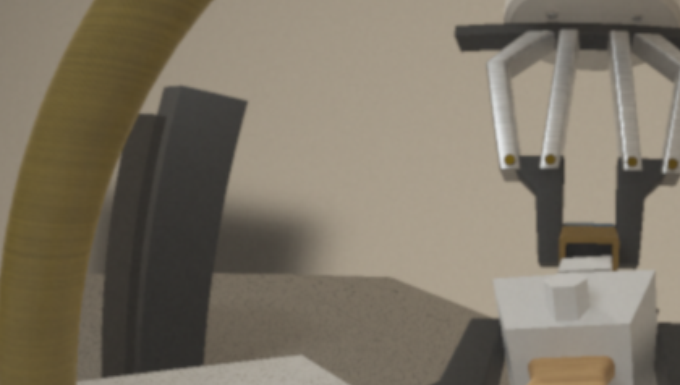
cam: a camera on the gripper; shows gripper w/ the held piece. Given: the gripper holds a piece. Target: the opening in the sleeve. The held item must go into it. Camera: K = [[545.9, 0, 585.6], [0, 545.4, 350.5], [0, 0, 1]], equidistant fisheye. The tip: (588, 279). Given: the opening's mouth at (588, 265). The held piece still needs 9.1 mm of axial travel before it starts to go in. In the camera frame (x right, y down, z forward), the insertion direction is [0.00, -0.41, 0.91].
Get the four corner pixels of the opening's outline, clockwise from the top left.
(565, 242), (613, 243), (611, 288), (564, 287)
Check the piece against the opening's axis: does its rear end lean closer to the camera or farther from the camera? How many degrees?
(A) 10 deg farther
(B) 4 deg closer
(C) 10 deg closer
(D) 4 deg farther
D
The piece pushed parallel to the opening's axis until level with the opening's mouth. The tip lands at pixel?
(588, 272)
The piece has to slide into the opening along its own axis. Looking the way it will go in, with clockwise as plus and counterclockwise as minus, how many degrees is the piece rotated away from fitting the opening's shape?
-6°
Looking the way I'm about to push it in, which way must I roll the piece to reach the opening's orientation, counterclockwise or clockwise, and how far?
Clockwise, 6°.
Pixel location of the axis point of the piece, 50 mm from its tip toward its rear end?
(574, 353)
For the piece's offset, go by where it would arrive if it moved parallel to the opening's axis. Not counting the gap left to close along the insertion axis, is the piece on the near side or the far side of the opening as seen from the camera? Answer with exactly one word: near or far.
far
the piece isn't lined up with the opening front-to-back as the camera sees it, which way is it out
back, away from the camera
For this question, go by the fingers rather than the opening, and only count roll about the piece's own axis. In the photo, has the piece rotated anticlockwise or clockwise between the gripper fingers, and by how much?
It has rotated 6° anticlockwise between the fingers.
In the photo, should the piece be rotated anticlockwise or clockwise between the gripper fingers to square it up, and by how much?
It should be rotated 6° clockwise between the fingers.
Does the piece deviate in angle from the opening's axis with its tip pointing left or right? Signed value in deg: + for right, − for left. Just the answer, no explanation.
4
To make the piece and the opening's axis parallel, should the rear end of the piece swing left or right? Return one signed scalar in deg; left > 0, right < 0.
-4
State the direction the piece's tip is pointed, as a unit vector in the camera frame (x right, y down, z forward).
[0.07, -0.47, 0.88]
